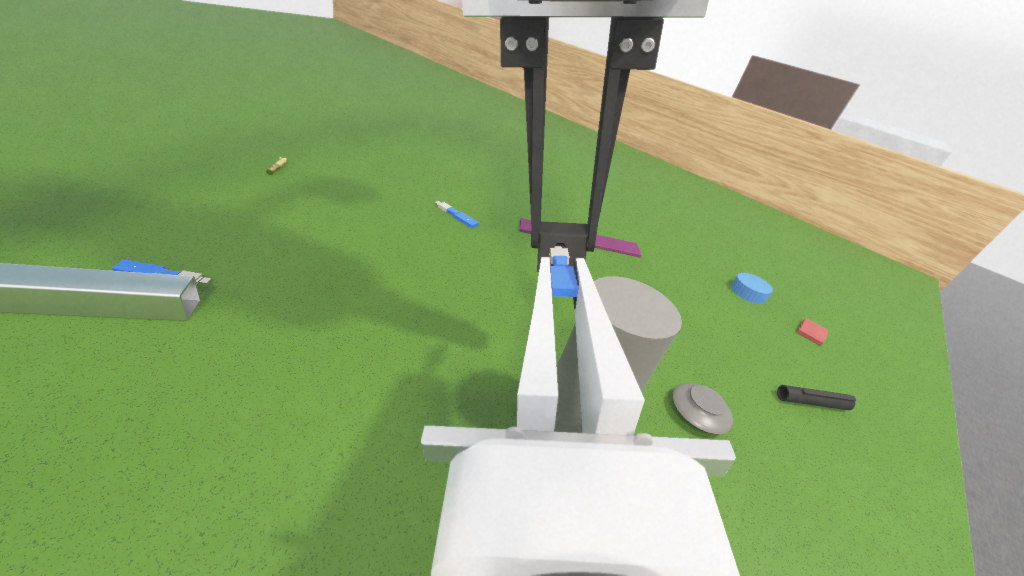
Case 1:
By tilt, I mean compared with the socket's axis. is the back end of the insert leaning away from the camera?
no

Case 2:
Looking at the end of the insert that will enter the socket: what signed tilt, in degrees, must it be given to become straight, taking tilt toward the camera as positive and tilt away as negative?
7.0°

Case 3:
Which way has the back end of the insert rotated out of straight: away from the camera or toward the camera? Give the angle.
Toward the camera, 7.0°

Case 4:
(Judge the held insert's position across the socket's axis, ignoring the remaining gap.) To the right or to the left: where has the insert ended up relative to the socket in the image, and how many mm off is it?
To the left, 1 mm

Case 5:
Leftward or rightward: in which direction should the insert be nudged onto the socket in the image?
Rightward

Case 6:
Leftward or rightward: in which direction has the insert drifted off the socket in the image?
Leftward

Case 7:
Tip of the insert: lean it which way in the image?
Right

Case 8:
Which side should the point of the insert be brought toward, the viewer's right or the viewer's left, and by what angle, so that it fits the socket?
The viewer's right, 4.2°
